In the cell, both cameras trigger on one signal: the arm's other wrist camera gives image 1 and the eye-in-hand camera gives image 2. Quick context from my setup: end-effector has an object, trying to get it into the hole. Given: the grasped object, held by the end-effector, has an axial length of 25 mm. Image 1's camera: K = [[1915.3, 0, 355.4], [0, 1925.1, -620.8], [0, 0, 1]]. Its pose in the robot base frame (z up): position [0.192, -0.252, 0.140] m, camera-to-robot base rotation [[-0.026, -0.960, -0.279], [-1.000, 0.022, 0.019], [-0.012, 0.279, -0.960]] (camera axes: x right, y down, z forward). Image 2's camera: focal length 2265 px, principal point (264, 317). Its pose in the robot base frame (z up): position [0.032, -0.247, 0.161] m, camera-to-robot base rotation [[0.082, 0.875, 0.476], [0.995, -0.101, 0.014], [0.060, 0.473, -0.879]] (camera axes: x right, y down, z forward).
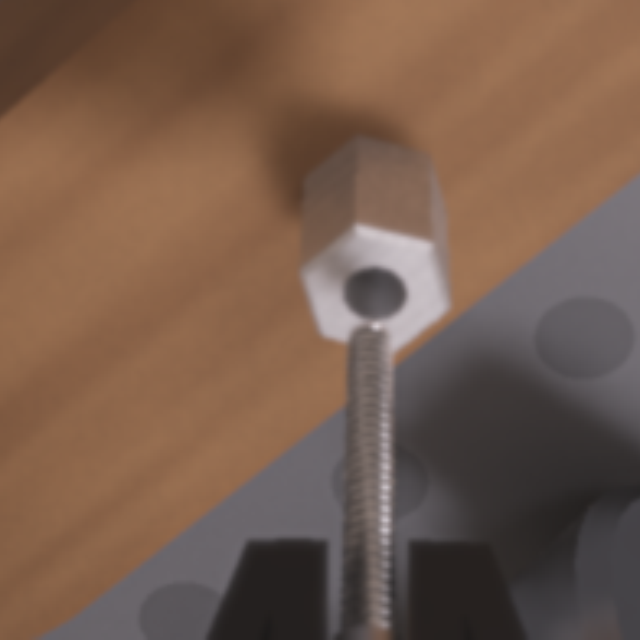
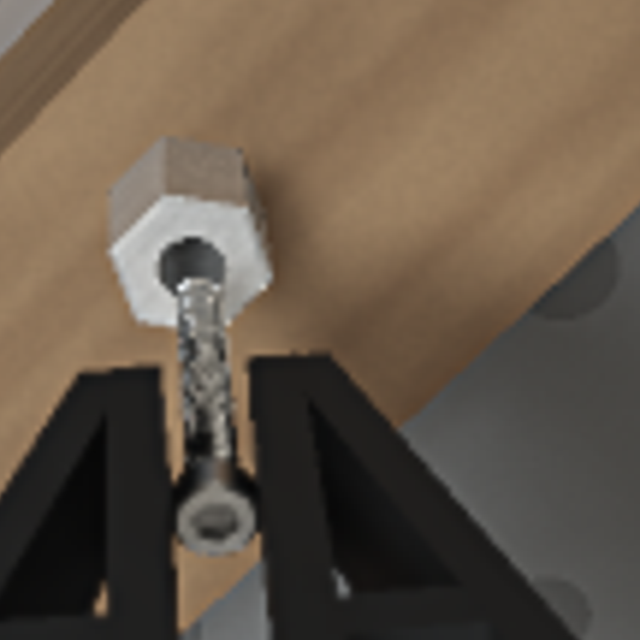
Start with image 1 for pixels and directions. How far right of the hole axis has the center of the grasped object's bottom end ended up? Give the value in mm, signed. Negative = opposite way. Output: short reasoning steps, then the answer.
Tip at (369, 339), hole at (375, 293)
Gap along the axis ≈ 4.0 mm
Pushed straight in, it lands at (370, 293)
Its miss has a component of 5.1 px left
Scale that way ≈ 14.93 px/mm
Offset = 5.1 / 14.93 = 0.3 mm
Answer: -0.3
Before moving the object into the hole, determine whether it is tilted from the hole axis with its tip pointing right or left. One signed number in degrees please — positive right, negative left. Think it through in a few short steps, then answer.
Tip at (369, 339)
20 mm back along its center line: (367, 616)
If it were straight, that would be at (367, 616)
The difference has a component of 0.0 px left
At about 18.2 px/mm, that's 0.0 / 18.2 = 0.0 mm
Its rear end leans asin(0.0 / 20) = 0° that way
Answer: 0
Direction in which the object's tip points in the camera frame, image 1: [0.01, -0.28, 0.96]
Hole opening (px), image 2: (191, 268)
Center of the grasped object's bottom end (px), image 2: (199, 298)
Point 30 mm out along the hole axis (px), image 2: (210, 533)
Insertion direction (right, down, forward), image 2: [-0.06, -0.47, 0.88]
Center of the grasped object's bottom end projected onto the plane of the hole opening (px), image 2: (197, 268)
